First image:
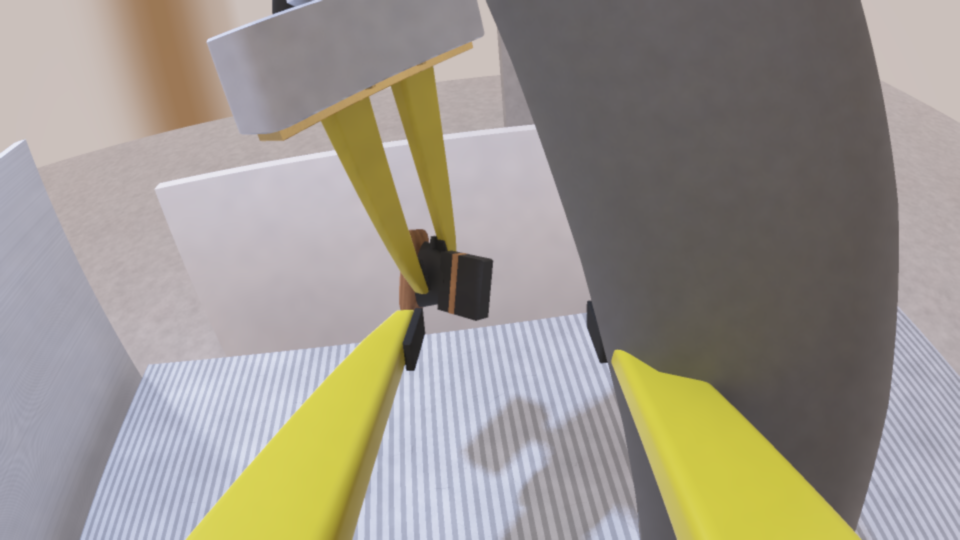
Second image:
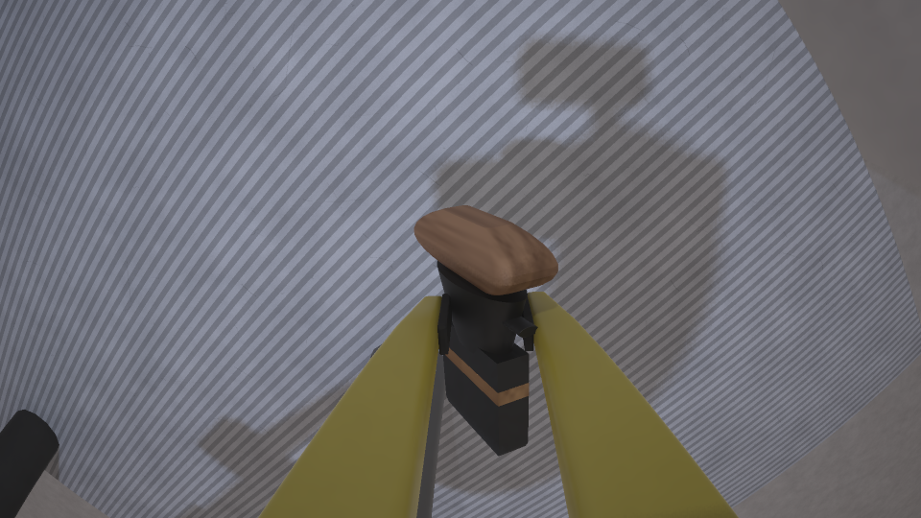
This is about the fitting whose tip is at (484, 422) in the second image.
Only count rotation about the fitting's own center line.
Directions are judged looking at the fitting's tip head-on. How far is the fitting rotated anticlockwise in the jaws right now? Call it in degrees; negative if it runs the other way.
-28
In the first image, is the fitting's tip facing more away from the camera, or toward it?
Toward
